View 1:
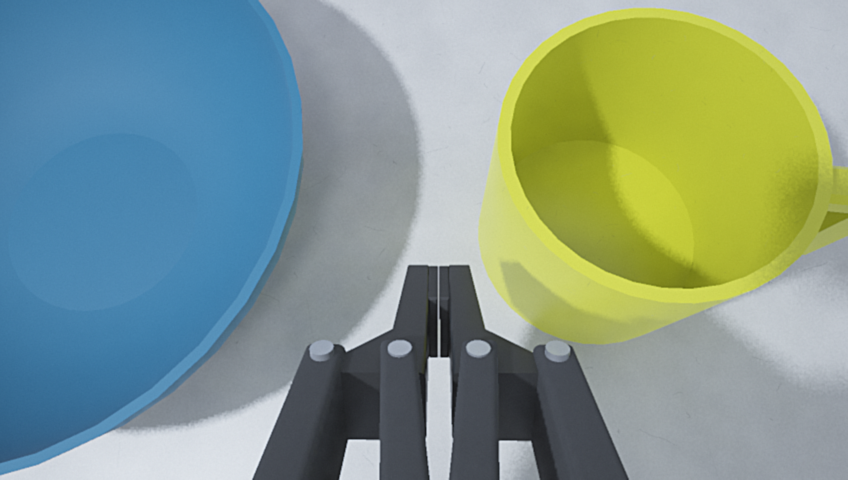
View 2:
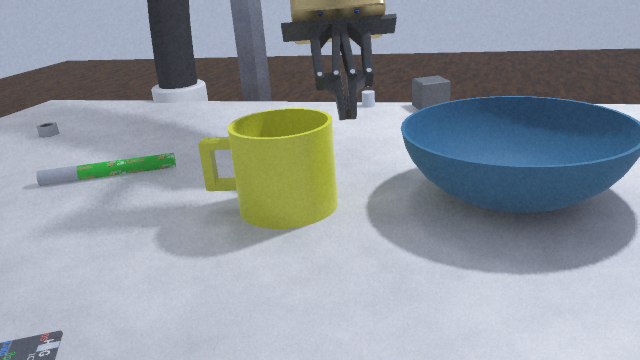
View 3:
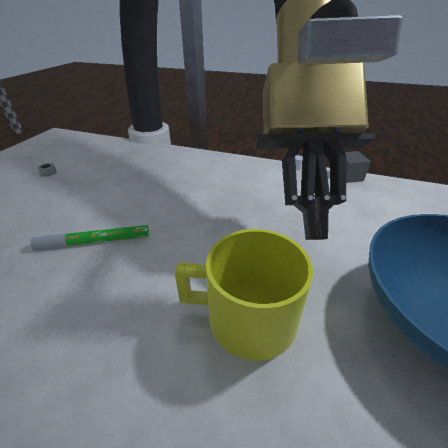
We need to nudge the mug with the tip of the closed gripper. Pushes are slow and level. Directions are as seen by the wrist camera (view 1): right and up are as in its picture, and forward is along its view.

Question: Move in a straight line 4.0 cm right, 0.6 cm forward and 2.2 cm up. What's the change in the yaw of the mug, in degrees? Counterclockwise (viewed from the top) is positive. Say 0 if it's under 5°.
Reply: 0

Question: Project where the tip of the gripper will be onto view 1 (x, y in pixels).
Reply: (583, 210)

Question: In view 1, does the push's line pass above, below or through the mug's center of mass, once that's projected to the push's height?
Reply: Through it
